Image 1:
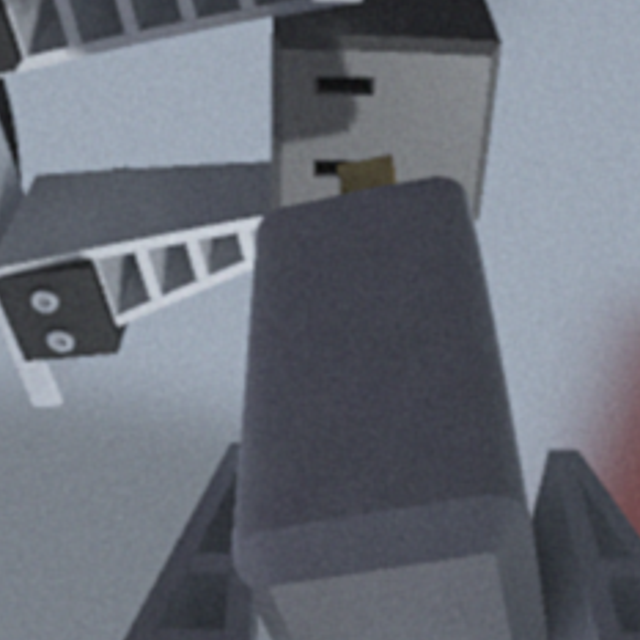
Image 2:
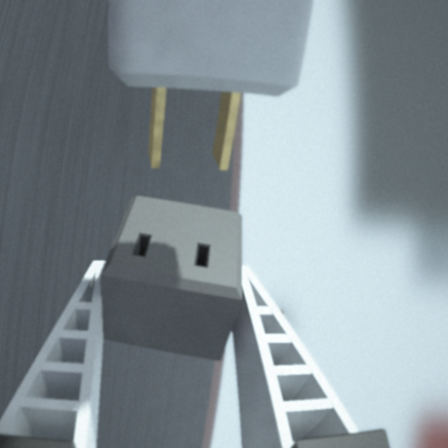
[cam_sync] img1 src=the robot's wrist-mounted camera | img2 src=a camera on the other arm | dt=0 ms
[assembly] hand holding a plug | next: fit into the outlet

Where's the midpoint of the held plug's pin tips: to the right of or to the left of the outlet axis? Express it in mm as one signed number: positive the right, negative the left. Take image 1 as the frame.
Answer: 3.7
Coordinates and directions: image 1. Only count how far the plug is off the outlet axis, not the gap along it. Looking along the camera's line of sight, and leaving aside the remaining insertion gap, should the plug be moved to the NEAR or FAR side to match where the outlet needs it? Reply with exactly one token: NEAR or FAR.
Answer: NEAR
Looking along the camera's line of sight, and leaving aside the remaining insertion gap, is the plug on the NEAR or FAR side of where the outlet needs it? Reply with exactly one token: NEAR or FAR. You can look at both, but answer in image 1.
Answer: FAR
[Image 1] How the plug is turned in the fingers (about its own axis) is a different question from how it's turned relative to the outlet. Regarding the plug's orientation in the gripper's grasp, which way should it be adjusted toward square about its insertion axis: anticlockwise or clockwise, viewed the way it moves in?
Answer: Clockwise
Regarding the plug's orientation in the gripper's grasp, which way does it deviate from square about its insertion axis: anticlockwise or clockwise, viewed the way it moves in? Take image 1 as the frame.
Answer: Anticlockwise
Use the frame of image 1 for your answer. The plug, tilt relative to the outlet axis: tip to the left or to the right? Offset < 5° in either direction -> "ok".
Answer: ok
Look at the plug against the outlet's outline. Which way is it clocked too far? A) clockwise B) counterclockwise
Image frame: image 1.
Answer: B
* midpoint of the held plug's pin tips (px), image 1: [378, 207]
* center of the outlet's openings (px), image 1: [343, 128]
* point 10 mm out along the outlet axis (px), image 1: [344, 166]
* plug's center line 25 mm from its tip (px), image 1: [389, 343]
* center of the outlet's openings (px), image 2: [172, 249]
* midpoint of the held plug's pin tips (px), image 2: [187, 162]
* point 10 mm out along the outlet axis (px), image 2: [177, 209]
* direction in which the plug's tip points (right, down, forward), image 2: [-0.03, 0.76, 0.65]
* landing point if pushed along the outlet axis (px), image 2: [176, 239]
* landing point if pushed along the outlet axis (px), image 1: [371, 131]
